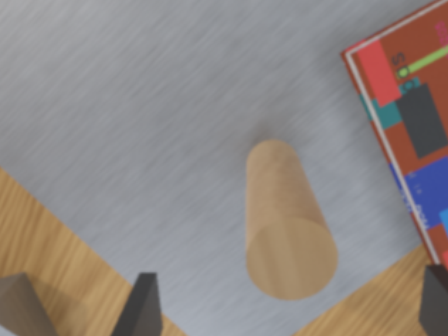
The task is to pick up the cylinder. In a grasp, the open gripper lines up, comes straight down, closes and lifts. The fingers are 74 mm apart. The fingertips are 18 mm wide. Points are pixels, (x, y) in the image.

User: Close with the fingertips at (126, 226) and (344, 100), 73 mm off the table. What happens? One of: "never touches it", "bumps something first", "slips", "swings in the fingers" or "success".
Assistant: never touches it
